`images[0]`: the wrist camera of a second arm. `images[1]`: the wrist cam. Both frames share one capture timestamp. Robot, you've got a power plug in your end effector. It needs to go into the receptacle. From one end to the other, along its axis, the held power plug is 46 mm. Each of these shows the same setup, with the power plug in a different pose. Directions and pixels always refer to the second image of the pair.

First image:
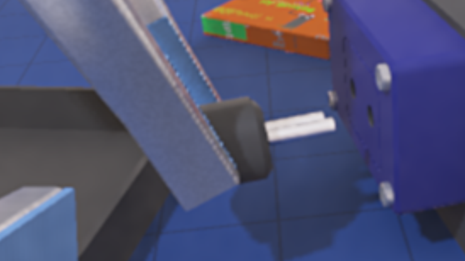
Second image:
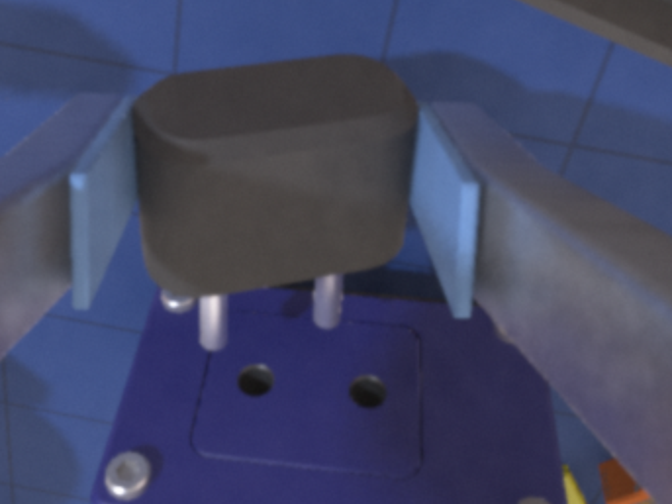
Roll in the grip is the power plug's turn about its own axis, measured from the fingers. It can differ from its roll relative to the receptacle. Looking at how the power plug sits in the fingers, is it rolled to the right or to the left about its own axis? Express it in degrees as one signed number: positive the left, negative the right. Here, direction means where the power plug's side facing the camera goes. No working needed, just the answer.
-15
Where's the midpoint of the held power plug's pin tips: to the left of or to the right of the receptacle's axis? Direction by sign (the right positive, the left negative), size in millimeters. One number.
-7
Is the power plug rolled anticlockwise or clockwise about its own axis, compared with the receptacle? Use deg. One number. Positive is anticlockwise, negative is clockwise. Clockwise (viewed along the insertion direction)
22
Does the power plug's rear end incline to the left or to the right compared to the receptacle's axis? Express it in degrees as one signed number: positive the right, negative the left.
2
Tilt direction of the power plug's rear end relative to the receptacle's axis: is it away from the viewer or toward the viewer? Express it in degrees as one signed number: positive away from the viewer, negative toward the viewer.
2
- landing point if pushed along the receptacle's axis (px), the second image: (272, 376)

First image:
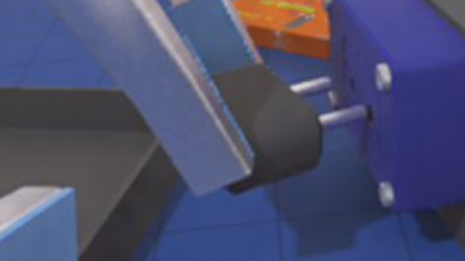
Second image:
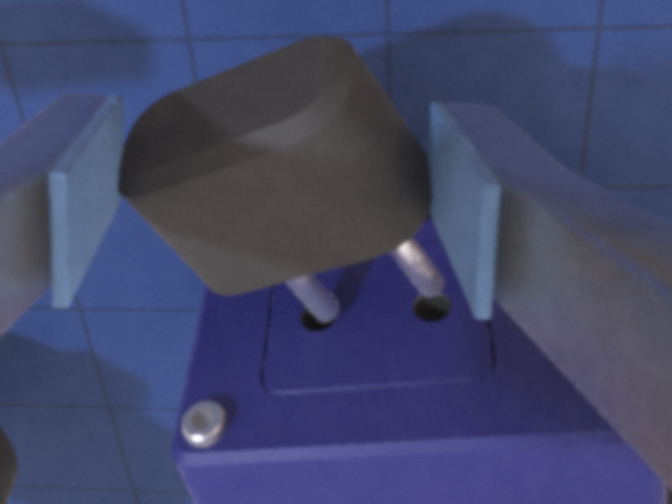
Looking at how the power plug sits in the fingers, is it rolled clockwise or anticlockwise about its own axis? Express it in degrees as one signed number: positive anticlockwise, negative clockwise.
-9
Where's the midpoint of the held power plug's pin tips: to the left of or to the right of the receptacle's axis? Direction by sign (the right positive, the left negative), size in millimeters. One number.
1
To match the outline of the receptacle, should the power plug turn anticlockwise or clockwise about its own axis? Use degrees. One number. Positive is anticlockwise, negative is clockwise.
5
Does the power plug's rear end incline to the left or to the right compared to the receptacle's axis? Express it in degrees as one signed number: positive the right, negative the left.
-19
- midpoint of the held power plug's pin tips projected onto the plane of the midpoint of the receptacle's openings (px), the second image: (384, 317)

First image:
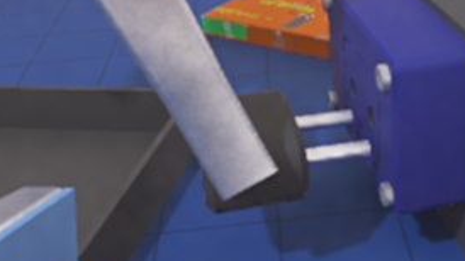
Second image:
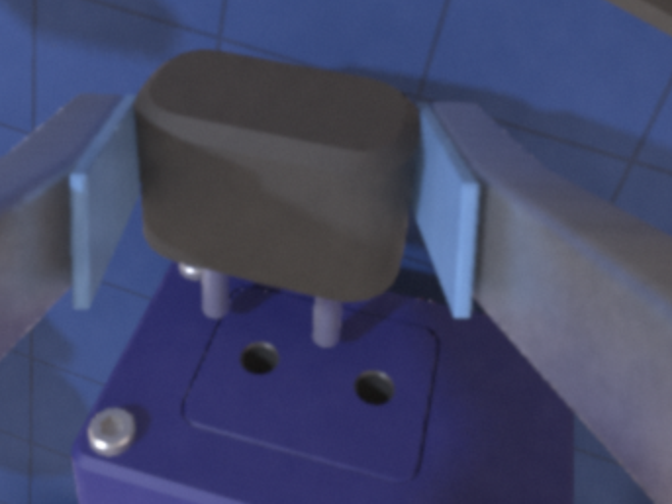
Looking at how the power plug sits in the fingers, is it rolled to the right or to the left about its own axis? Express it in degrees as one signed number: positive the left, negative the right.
16
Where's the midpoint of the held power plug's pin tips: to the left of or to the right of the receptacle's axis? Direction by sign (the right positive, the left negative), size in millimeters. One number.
-8
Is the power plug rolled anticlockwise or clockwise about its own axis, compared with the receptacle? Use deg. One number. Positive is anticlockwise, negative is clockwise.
0
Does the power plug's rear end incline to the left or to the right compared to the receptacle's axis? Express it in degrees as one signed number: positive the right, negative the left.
0
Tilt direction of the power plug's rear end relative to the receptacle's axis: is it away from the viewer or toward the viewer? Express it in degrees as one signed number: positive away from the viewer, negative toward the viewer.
-1
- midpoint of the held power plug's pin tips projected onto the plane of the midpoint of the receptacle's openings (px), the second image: (269, 336)

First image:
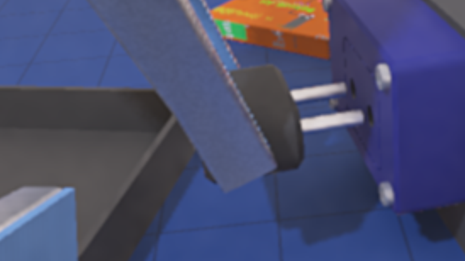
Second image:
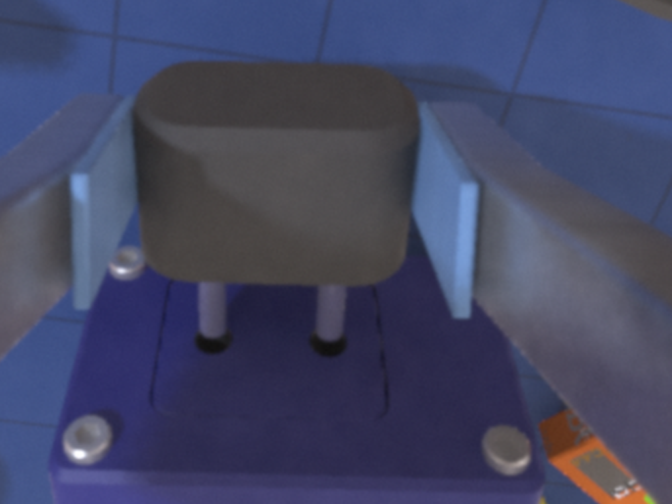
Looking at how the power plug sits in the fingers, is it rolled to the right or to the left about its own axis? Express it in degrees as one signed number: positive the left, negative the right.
0
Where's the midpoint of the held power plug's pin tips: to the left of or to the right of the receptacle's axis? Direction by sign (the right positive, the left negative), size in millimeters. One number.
0
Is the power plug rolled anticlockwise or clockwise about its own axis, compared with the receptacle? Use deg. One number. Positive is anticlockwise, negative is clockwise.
0
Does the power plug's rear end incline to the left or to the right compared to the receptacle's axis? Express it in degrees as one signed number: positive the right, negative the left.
0
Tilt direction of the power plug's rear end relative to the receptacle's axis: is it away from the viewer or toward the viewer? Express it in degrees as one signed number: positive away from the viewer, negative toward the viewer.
0
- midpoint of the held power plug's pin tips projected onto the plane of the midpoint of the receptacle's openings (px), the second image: (270, 340)
